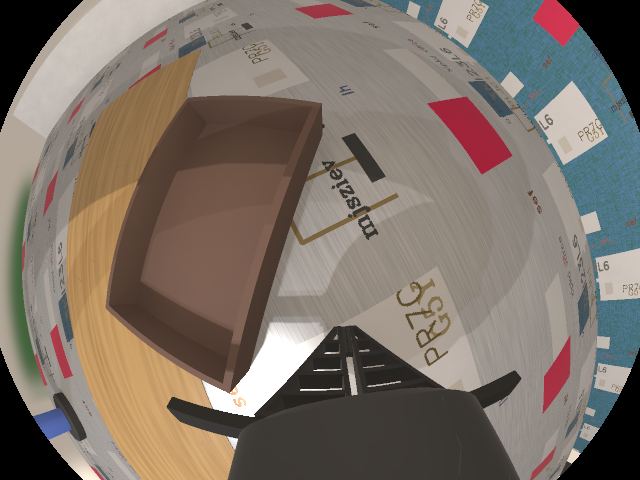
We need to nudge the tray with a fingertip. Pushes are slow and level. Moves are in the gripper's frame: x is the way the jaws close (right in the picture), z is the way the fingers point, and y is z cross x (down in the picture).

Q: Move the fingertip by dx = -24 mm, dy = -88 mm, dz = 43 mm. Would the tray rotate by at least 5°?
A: Yes.

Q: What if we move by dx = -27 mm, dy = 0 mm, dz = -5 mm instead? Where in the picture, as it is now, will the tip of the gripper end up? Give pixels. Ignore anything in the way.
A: (290, 336)
